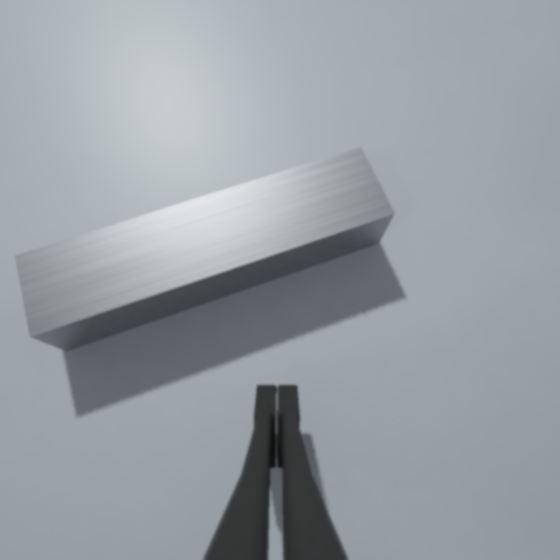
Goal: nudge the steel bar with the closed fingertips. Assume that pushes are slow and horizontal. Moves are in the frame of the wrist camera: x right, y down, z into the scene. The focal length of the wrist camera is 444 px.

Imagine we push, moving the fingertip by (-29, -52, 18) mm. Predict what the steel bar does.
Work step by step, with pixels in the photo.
The push goes from (276, 409) to (198, 251).
In the photo, it goes mostly up.
The center of mass is at (213, 249).
The push's line passes left of the center of mass.
Pushing up, left of the center of mass, turns it clockwise.
Answer: It slides, and turns clockwise by about 20° (seen from above).

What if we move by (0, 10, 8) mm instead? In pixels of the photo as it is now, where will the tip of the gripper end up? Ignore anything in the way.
(277, 433)
